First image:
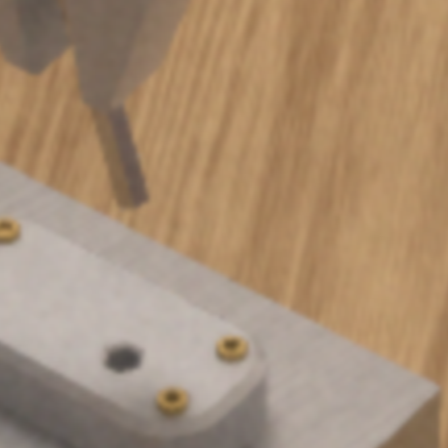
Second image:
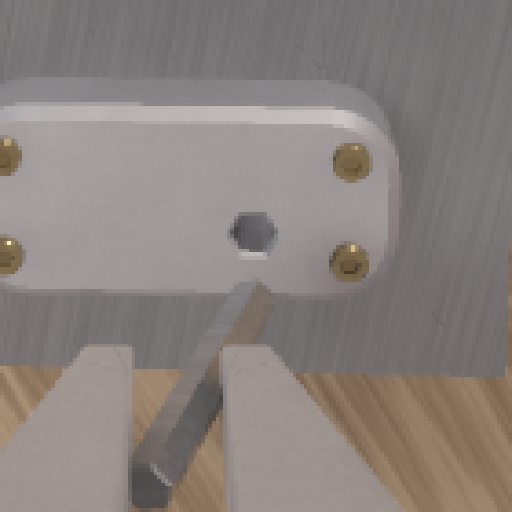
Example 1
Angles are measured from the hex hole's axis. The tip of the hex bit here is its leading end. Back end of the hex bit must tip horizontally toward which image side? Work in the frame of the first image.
Right
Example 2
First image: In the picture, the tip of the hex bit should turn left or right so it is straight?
left
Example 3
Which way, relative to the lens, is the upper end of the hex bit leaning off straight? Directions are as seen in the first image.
Away from the lens
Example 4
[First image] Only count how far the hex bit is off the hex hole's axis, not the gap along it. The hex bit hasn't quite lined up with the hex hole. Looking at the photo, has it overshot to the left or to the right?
It has overshot to the right.
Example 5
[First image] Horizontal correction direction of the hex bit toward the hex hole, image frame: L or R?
L
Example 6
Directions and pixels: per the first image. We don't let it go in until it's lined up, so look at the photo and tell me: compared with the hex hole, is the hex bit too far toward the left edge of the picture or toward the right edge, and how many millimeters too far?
Toward the right edge, 3 mm
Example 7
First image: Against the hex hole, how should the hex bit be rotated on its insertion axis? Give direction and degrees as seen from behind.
Clockwise 16°
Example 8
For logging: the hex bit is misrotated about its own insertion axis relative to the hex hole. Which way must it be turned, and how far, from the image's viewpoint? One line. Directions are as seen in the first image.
clockwise 16 degrees
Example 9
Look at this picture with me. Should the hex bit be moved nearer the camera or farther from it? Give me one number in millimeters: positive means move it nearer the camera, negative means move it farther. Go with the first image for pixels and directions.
+3 mm
